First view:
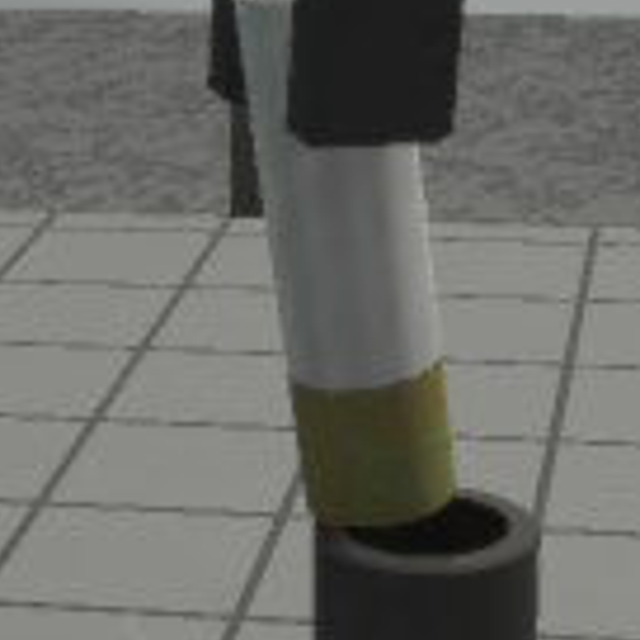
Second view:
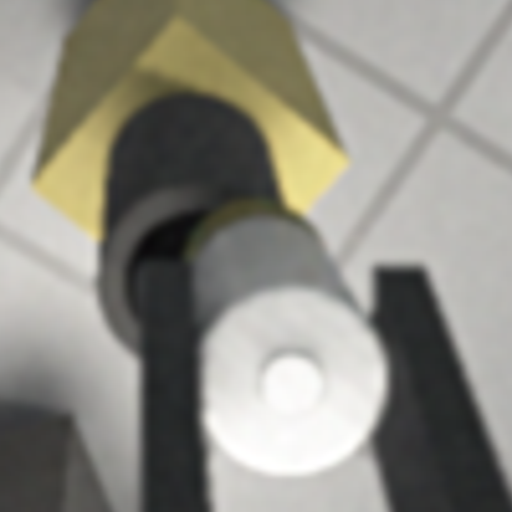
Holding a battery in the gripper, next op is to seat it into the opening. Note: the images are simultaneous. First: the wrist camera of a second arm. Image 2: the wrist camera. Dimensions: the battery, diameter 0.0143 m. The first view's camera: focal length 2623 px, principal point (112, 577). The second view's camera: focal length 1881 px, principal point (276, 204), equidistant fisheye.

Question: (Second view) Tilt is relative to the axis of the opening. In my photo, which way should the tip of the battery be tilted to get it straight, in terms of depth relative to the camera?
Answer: Toward the camera
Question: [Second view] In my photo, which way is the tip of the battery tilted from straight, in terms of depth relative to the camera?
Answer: Away from the camera
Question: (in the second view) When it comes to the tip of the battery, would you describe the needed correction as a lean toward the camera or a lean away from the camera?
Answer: Toward
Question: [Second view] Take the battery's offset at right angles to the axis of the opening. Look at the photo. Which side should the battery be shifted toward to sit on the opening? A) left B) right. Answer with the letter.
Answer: A
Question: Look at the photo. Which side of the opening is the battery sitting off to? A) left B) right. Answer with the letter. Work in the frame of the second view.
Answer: B
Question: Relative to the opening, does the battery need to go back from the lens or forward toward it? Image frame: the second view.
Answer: Back from the lens, 1 mm.
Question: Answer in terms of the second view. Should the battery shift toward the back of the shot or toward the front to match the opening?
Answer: Toward the back
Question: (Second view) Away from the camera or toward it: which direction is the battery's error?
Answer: Toward the camera.
